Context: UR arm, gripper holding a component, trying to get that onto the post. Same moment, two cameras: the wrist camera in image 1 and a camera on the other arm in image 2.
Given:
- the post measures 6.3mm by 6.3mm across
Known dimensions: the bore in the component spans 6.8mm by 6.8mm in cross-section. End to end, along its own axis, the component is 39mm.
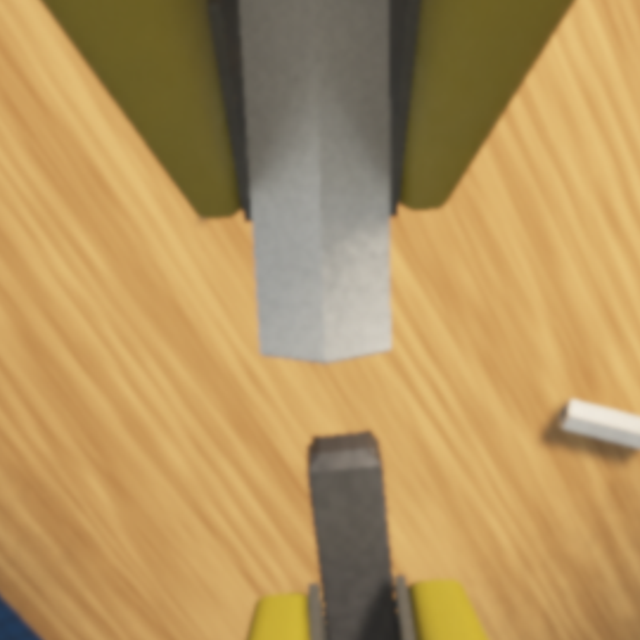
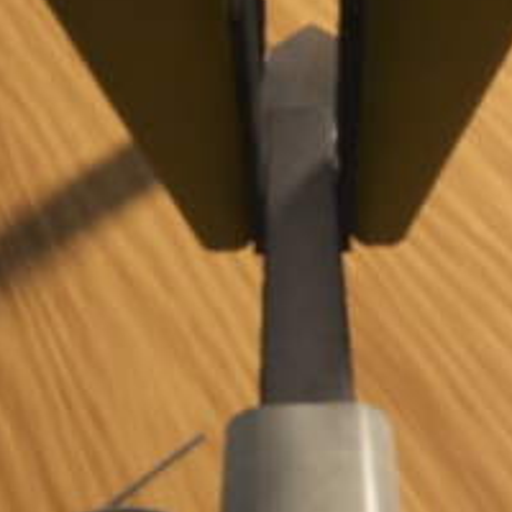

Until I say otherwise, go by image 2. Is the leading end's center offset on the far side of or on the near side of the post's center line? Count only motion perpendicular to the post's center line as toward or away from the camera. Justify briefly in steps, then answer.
Image 2: leading end at (294, 209), post at (299, 132)
Image 1: leading end at (324, 344), post at (342, 442)
Let g be the gap along the axis, d the offset away from image 2's camera, and s the offset to the right in image 2
s ≈ -0.7 mm
In image 2 it looks -8.2 mm out along the axis: 0.42 g - 0.91 d - 0.01 s = -8.2
In image 1 it looks 9.5 mm out along the axis: 0.93 g + 0.37 d = 9.5
Solving: g = 5.6 mm, d = 11.6 mm
Answer: Far side
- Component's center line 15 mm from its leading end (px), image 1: (319, 183)
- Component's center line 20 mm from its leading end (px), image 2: (304, 130)
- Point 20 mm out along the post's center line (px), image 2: (297, 55)
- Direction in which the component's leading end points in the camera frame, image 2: [-0.08, 0.70, -0.71]
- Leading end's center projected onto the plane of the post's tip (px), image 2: (294, 234)
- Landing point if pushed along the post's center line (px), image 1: (330, 399)
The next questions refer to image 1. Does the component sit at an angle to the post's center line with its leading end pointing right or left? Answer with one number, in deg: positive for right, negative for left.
-4
